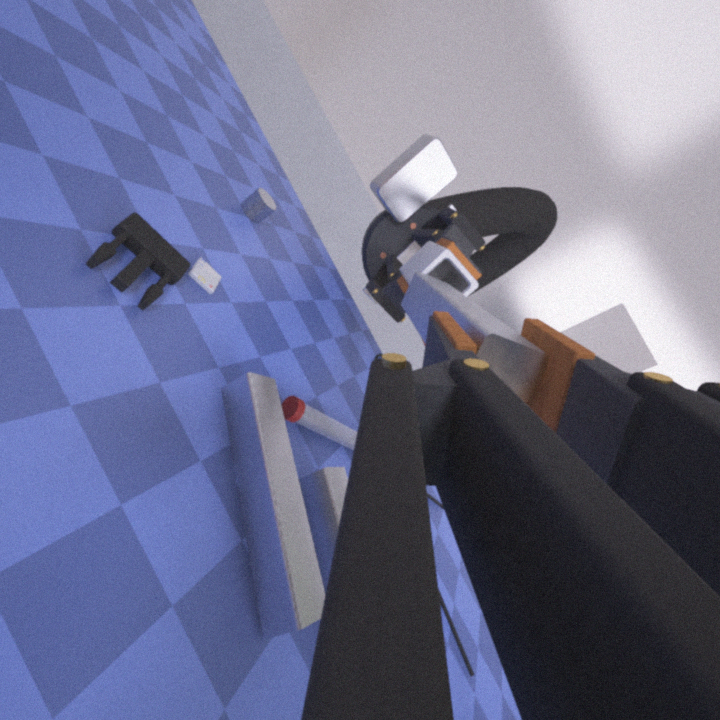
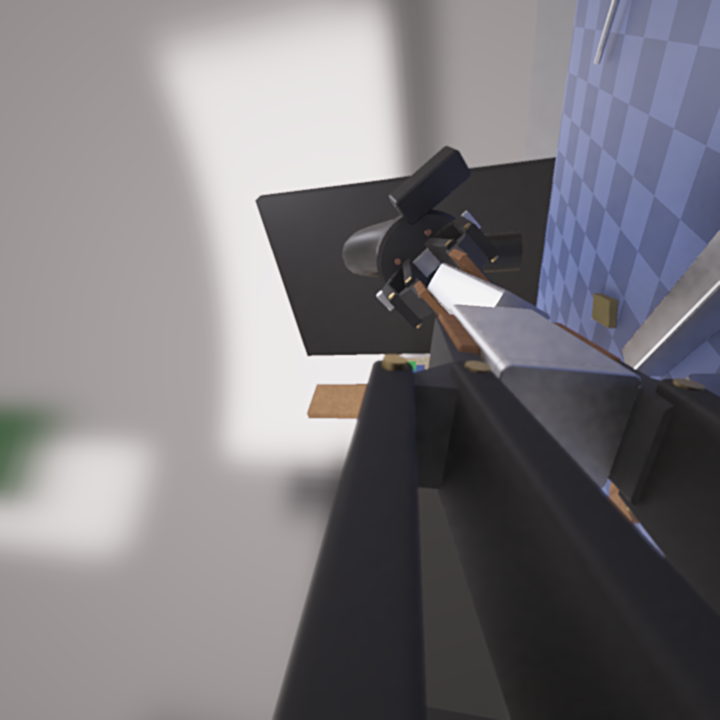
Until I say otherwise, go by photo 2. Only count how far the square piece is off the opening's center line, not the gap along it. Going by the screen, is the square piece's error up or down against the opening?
The error is up on the screen.

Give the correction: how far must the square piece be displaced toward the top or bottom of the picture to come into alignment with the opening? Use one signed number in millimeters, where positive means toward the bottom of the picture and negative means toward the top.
+4.1 mm

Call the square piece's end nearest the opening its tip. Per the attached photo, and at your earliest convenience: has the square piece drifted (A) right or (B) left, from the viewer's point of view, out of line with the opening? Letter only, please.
A

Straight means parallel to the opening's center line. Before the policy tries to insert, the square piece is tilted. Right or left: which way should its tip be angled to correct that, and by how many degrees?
Left, 2 degrees

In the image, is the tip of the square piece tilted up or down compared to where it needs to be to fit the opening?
up
